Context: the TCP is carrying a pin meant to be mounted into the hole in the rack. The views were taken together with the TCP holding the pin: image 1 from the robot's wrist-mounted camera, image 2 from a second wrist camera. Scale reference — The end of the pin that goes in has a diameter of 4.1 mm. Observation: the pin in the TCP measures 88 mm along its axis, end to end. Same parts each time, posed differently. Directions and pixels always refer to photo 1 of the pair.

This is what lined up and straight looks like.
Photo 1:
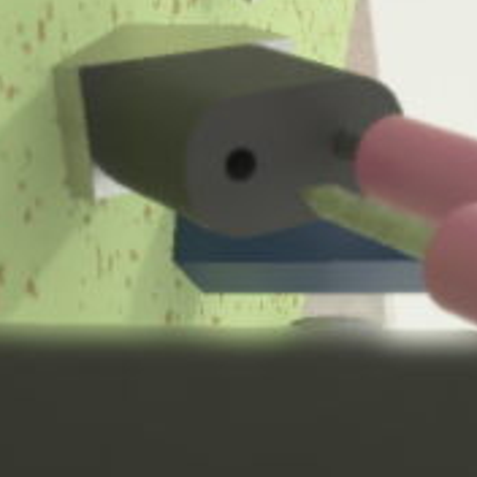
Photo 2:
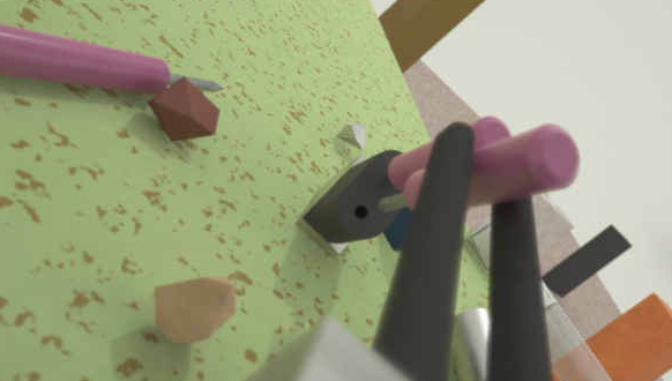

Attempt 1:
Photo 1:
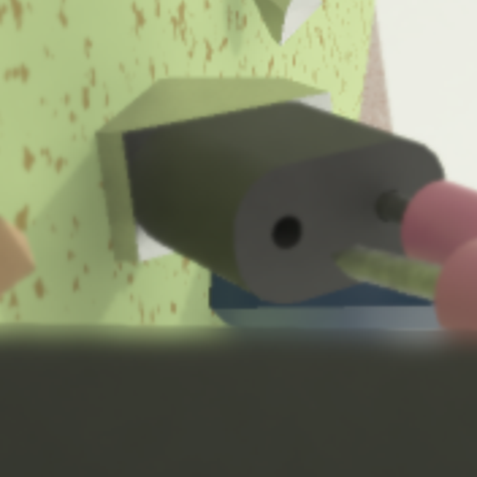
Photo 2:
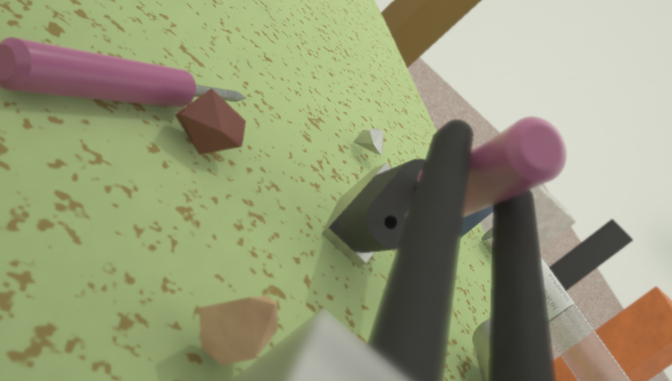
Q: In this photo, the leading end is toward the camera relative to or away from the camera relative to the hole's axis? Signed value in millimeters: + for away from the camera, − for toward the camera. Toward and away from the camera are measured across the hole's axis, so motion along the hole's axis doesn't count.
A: 1.1
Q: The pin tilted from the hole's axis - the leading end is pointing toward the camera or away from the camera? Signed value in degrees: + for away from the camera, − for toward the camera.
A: 7.5
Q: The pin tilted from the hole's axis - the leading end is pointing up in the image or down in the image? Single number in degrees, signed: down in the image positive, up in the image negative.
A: 5.1

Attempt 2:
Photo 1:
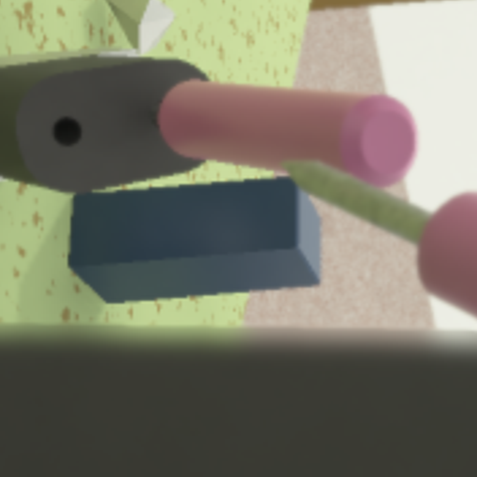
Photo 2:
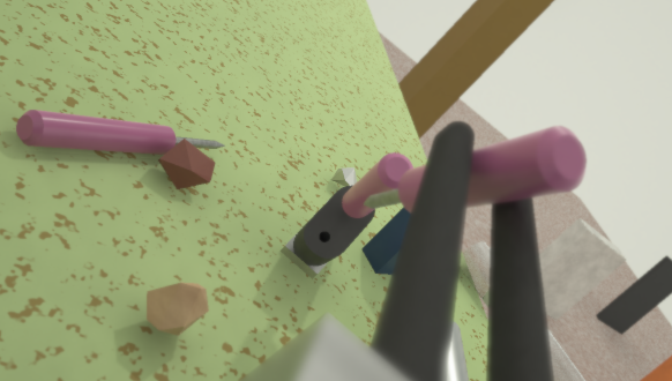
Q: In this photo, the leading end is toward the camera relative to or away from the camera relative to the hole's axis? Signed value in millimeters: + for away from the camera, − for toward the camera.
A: -1.0
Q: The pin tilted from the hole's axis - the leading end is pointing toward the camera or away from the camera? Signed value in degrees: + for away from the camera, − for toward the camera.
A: -6.1
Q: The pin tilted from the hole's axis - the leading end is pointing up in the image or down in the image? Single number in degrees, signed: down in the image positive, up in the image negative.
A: -9.8
